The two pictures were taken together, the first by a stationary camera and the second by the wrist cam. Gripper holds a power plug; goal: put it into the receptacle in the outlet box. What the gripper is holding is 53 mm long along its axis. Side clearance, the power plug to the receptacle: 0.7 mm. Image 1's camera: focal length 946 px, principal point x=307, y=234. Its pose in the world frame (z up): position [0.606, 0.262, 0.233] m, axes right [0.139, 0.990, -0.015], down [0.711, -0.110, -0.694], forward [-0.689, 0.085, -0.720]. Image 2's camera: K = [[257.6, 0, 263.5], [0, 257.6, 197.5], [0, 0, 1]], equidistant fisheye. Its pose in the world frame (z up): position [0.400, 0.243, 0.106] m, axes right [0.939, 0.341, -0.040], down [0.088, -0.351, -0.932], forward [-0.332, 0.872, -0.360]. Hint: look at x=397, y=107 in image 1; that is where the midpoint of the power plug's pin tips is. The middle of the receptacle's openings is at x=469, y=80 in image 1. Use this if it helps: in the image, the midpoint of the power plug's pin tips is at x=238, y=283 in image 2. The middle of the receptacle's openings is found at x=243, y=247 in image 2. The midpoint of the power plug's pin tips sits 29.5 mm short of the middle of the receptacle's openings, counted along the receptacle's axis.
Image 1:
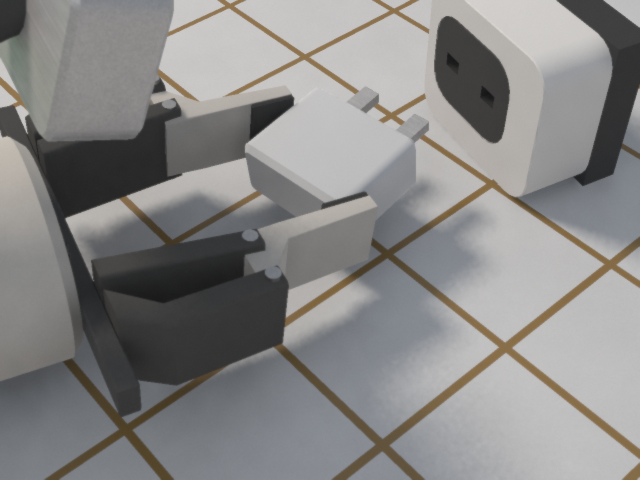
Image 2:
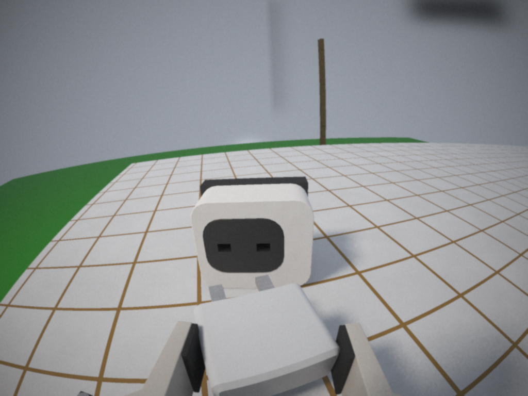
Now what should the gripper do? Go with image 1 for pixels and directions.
Swing the power plug's tail end 19° up in the image and 10° farther from the camera, pivoting on its leading end. Turn it 2° counterclockwise, as seen from its tail end. Move the power plug 0.9 mm up in the image. Then slide it straight in.
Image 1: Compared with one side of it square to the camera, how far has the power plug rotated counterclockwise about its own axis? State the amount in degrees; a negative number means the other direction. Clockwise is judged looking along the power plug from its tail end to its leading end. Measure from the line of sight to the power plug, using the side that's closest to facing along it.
33
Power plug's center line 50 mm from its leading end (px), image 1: x=298, y=193
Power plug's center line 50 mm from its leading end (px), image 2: x=277, y=378
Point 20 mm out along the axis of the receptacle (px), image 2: x=239, y=269
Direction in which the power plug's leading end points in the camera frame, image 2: [-0.33, -0.44, 0.84]
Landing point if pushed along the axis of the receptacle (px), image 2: x=244, y=249
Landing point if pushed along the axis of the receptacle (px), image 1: x=469, y=82
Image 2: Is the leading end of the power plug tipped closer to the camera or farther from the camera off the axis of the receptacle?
Closer
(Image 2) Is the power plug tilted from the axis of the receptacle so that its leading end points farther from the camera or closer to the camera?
Closer
